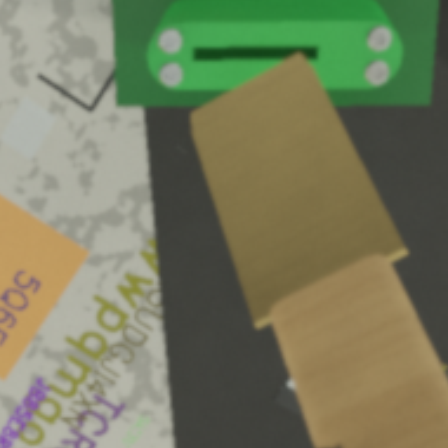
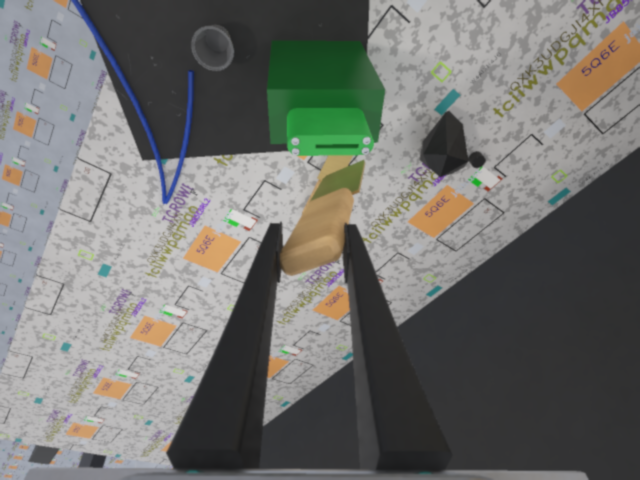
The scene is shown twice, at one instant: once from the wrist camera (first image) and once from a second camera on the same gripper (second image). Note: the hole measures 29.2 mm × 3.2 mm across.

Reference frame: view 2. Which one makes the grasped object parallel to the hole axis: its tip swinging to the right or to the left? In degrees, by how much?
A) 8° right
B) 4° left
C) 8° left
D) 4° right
C
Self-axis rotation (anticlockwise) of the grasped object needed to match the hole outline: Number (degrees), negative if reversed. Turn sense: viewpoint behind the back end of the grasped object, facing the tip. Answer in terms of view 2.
-27
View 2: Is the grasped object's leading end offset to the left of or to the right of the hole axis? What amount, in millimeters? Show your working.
Tip at (345, 167), hole at (337, 146)
Gap along the axis ≈ 29.7 mm
Pushed straight in, it lands at (339, 144)
Its miss has a component of 2.9 px to the right
Scale that way ≈ 1.49 px/mm
Offset = 2.9 / 1.49 = 1.9 mm
Answer: Right, 1.9 mm
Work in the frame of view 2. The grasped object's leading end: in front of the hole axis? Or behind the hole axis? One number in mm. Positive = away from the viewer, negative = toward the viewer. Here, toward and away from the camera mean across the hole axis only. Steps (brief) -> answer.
Tip at (345, 167), hole at (337, 146)
Gap along the axis ≈ 29.7 mm
Pushed straight in, it lands at (339, 144)
Its miss has a component of 0.8 px toward the viewer
Scale that way ≈ 1.34 px/mm
Offset = 0.8 / 1.34 = 0.6 mm
Answer: -0.6
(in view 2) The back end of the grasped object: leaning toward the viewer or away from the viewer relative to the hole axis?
Toward
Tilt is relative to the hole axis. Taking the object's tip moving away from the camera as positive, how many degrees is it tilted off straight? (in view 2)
20°
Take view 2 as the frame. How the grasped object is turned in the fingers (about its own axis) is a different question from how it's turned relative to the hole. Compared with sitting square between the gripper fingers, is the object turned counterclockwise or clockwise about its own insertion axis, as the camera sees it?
Counterclockwise
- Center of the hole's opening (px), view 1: (255, 53)
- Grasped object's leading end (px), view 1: (245, 84)
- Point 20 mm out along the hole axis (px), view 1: (254, 70)
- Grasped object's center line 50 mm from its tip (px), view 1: (303, 224)
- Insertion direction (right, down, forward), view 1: [0.08, -0.46, 0.89]
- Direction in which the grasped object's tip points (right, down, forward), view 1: [-0.15, -0.69, 0.70]
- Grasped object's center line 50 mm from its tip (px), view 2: (335, 190)
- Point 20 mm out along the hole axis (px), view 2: (340, 161)
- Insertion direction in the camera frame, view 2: [-0.06, -0.67, 0.74]
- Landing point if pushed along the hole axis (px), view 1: (247, 58)
